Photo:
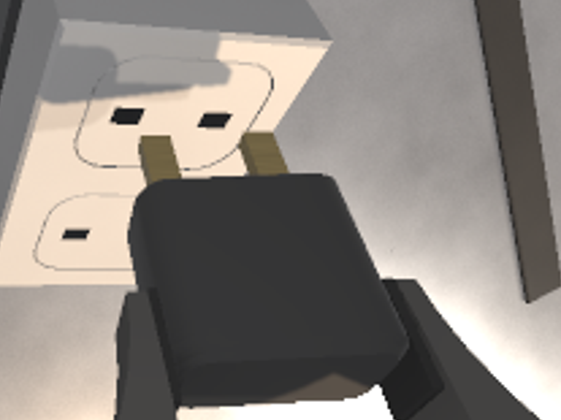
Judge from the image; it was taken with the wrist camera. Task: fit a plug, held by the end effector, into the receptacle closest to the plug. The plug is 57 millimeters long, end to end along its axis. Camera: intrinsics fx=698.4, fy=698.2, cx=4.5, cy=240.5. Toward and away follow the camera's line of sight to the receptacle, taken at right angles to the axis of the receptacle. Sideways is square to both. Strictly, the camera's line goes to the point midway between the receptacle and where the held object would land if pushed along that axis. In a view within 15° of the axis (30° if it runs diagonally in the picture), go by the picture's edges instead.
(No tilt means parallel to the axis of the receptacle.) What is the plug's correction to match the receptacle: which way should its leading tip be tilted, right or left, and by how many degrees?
Left, 3 degrees
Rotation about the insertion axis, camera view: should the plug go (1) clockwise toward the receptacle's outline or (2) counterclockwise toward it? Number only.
1
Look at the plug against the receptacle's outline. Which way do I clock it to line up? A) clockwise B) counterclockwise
A
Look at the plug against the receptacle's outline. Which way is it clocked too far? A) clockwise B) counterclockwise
B
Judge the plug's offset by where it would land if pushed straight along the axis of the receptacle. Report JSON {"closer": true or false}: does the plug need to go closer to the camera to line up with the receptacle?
{"closer": false}
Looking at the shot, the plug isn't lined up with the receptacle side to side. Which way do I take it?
Left
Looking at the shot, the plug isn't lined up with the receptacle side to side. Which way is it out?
Right
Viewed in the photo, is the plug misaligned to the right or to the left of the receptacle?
Right
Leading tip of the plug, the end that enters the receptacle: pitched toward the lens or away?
Away
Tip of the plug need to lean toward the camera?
Yes
